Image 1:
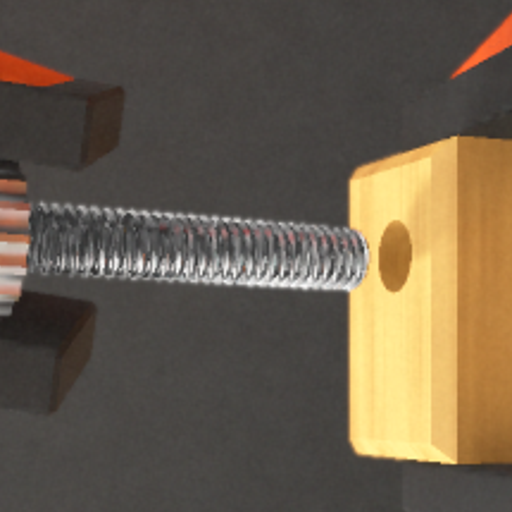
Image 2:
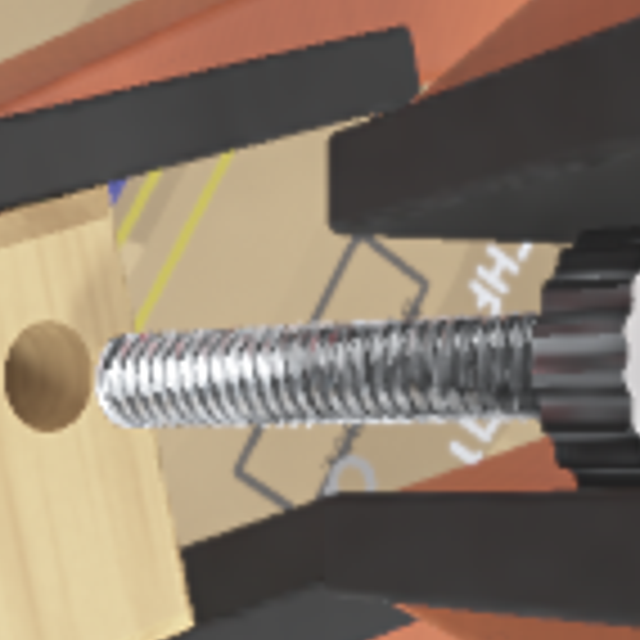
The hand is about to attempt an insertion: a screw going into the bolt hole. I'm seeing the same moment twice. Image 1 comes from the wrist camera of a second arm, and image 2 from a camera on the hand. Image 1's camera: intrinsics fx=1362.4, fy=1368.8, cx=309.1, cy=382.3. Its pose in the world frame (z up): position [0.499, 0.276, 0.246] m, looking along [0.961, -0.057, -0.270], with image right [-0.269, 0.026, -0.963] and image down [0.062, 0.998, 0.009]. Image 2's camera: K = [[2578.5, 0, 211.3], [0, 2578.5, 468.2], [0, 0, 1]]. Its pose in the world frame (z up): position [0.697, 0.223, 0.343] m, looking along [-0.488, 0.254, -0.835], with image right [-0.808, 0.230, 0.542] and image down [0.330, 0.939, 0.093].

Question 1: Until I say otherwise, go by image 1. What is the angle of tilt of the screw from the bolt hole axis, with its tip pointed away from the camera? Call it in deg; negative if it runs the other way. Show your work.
If it were straight, the screw would be seen about 64° from end-on
It's seen about 56° from end-on
Its back end leans 64 - 56 = 8° nearer to the camera, so its tip points further from the camera
Answer: 8
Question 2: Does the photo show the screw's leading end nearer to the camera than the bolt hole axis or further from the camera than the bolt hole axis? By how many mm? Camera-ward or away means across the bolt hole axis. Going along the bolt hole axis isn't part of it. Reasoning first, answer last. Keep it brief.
Image 1: tip at (353, 259), bolt hole at (394, 256)
Image 2: tip at (124, 380), bolt hole at (48, 376)
Let g be the gap along the axis, d the offset away from image 1's camera, and s the offset downward in image 1
s ≈ 0.5 mm
In image 1 it looks 3.8 mm out along the axis: 0.89 g + 0.46 d = 3.8
In image 2 it looks 4.7 mm out along the axis: 0.61 g - 0.78 d + 0.14 s = 4.7
Solving: g = 5.2 mm, d = -1.8 mm
Answer: Nearer, 1.8 mm
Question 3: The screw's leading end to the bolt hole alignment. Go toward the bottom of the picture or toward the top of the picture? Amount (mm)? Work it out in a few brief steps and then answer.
Tip at (353, 259), bolt hole at (394, 256)
Gap along the axis ≈ 5.3 mm
Pushed straight in, it lands at (403, 261)
Its miss has a component of 4.8 px toward the bottom of the picture
Scale that way ≈ 10.38 px/mm
Offset = 4.8 / 10.38 = 0.5 mm
Answer: Up, 0.5 mm
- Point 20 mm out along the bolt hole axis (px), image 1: (201, 248)
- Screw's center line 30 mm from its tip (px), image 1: (56, 239)
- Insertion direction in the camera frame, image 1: [0.91, 0.00, 0.41]
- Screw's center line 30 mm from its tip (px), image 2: (528, 366)
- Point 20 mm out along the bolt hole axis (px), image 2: (261, 382)
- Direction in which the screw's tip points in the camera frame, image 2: [-0.75, 0.00, 0.66]
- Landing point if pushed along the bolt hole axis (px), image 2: (71, 379)
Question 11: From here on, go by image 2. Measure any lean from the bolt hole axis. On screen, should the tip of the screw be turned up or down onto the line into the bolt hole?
up
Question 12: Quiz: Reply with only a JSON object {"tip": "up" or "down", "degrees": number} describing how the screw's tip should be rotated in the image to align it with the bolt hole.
{"tip": "up", "degrees": 3}
